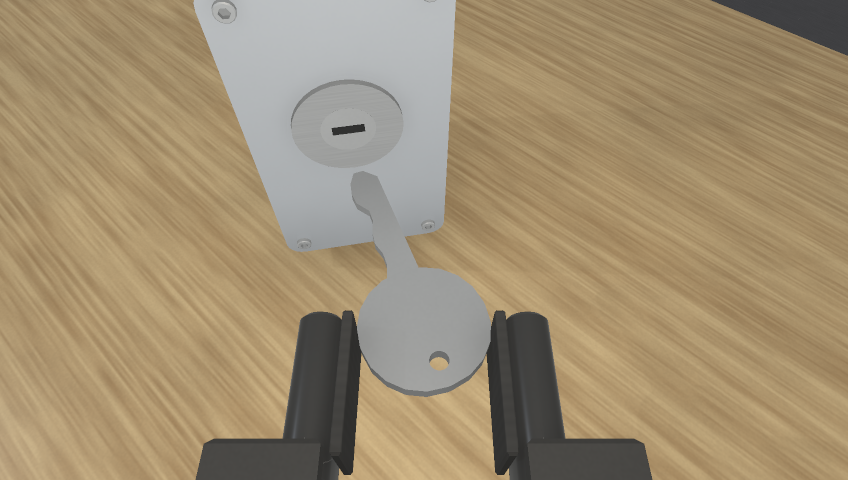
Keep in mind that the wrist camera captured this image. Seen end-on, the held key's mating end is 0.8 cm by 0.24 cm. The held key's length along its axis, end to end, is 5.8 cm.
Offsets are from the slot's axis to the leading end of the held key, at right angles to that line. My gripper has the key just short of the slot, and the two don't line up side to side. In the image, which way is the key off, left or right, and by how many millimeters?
Right, 1 mm
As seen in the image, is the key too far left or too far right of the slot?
Too far right
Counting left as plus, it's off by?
-1 mm
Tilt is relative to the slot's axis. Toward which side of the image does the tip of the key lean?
Left
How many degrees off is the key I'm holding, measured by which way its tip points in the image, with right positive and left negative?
-11°
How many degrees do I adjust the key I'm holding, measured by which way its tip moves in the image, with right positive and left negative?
11°
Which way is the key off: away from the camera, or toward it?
away
